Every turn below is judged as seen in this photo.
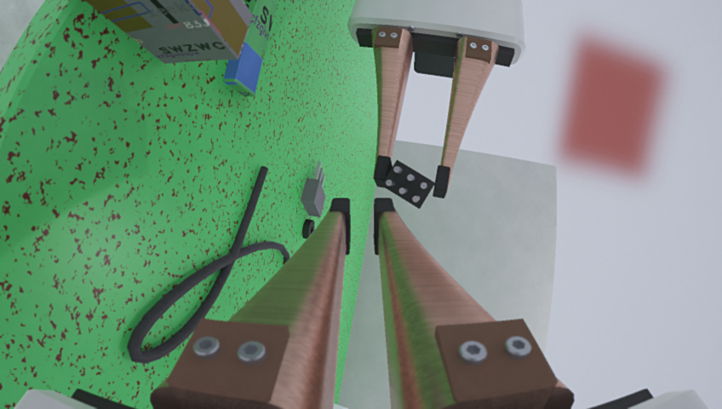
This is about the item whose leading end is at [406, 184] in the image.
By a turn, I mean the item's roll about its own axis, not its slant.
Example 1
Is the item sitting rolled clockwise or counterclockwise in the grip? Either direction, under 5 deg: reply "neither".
clockwise
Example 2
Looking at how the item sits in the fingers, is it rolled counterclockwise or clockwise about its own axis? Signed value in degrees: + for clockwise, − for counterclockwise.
21
